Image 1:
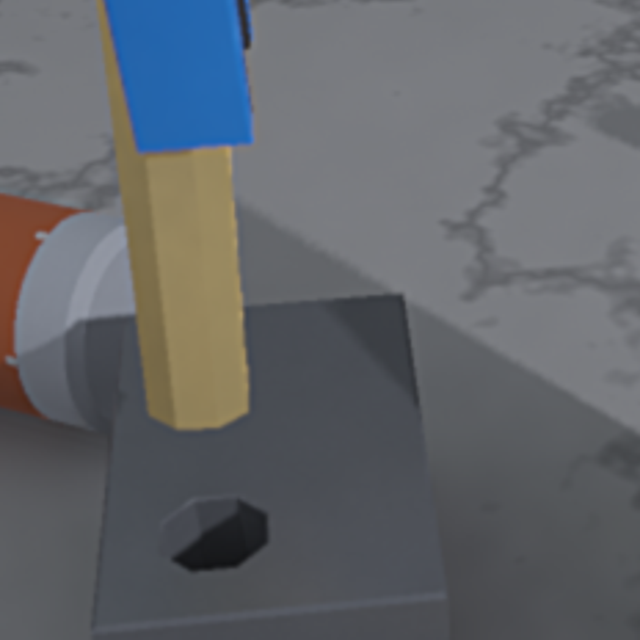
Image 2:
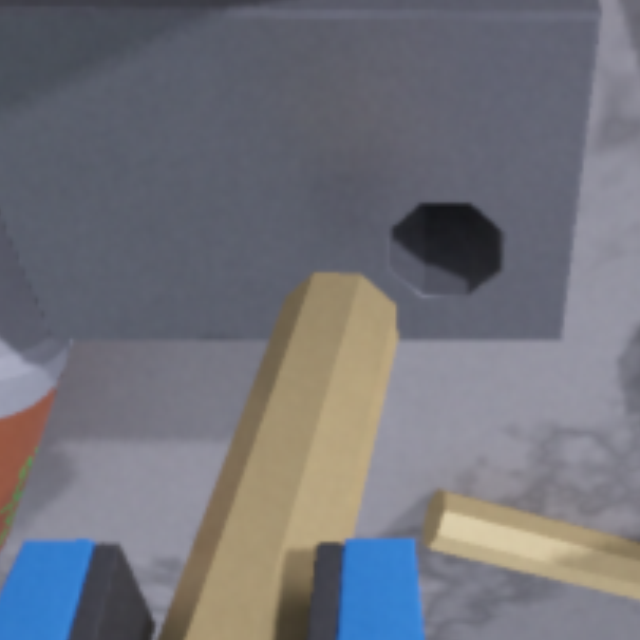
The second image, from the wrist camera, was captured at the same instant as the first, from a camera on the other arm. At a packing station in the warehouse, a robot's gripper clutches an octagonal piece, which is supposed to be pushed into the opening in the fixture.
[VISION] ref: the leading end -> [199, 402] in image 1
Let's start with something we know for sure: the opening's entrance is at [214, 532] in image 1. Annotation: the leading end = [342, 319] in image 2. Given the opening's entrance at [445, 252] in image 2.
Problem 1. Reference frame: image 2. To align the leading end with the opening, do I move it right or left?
right

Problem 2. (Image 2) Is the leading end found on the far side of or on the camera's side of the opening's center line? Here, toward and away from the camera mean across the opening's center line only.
far side

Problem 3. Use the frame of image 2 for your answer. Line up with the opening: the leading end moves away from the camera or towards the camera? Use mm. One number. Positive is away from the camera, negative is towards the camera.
-1.1

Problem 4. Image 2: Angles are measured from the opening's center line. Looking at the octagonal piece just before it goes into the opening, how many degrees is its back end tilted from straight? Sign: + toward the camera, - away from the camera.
+4°

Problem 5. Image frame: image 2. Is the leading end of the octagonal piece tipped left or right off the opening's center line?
right

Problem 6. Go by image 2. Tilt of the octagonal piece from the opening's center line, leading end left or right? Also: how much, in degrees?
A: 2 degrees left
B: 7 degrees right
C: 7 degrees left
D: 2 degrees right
B
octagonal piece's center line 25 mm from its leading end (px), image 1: [179, 203]
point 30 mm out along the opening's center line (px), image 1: [170, 322]
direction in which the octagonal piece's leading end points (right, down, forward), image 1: [-0.04, 0.78, 0.62]
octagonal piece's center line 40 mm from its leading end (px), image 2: [248, 633]
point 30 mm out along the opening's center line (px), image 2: [446, 452]
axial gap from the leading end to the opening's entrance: 11.1 mm
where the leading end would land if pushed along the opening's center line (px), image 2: [348, 254]
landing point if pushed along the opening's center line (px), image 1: [213, 473]
